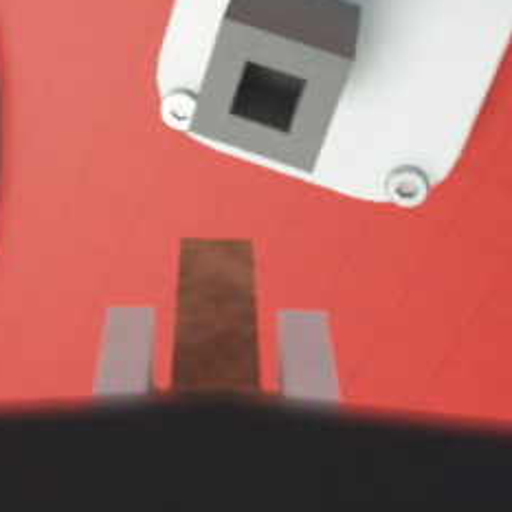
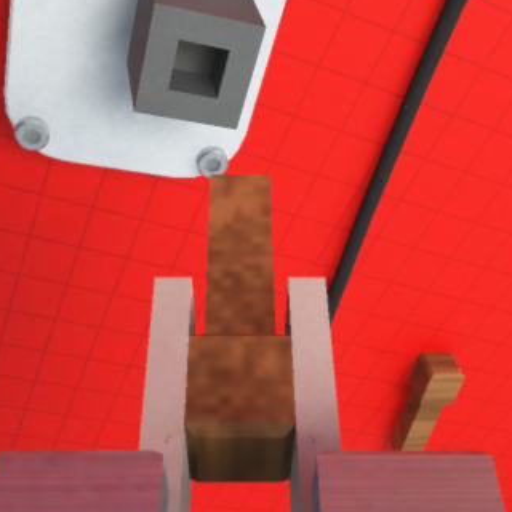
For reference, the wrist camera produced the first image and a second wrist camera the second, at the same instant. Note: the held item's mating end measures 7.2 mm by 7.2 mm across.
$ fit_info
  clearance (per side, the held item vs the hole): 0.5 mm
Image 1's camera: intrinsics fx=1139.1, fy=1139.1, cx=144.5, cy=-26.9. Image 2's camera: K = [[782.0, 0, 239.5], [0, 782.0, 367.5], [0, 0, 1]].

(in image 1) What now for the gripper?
Swing the held item's rear end 8° to the left and 8° further from the camera, pivoting on its leading end. Twist it 16° clockwise, as seen from its rear end. Move the held item 0.8 mm nearer to the camera. Then slide it straight in.
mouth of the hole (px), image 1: (267, 97)
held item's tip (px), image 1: (216, 269)
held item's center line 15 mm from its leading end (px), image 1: (215, 354)
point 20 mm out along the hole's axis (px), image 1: (245, 176)
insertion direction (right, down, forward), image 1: [0.22, -0.35, 0.91]
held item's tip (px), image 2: (240, 195)
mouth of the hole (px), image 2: (198, 70)
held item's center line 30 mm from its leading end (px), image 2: (240, 387)
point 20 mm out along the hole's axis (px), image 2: (216, 133)
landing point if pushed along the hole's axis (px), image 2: (201, 65)
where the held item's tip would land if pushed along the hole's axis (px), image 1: (264, 102)
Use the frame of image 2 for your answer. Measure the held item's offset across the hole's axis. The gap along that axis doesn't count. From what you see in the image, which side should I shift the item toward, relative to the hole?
The left
